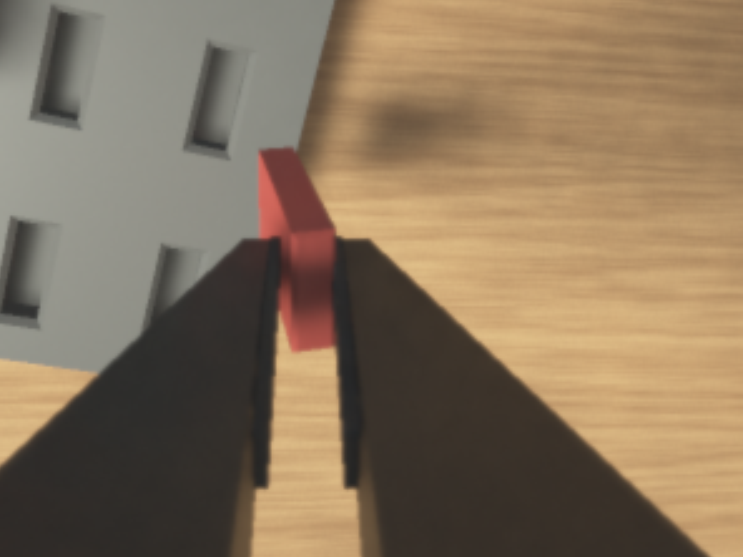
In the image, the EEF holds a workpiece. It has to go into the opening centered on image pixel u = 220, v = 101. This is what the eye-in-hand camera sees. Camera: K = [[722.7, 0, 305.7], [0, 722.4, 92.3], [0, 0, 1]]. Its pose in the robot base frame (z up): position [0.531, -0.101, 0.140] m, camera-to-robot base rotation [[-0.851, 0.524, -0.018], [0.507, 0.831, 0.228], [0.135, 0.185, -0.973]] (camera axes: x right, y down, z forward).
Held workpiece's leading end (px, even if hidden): [275, 195]
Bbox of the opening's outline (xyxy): [190, 47, 249, 153]
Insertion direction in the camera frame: [-0.13, -0.19, 0.97]
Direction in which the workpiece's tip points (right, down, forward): [-0.20, -0.29, 0.94]
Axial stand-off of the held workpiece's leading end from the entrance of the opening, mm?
Unclear from nearly end-on: probably 5 to 19 mm. A side view would help.
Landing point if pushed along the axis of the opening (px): [268, 171]
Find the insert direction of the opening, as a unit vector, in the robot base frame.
[0.00, 0.00, -1.00]
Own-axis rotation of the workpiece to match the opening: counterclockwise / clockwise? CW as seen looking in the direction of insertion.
Clockwise
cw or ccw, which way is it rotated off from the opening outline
ccw
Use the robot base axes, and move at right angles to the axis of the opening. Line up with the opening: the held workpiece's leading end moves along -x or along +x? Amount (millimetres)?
0 mm
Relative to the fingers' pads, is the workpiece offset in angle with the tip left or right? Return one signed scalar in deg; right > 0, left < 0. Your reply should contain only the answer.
-12
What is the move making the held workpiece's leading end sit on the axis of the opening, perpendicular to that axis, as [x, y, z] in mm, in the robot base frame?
[0.5, -16.2, 0.0]
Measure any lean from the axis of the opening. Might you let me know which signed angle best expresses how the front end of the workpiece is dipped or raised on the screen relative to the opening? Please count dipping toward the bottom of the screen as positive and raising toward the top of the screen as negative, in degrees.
-6°
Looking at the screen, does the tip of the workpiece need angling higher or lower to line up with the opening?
Lower
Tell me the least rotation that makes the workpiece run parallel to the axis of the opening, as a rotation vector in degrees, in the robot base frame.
[7, 0, 0]
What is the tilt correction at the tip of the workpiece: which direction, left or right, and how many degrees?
Right, 4°
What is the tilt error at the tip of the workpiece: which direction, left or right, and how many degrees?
Left, 4°
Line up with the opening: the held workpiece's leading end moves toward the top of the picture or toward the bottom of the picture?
Up
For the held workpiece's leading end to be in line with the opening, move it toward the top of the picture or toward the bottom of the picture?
Up
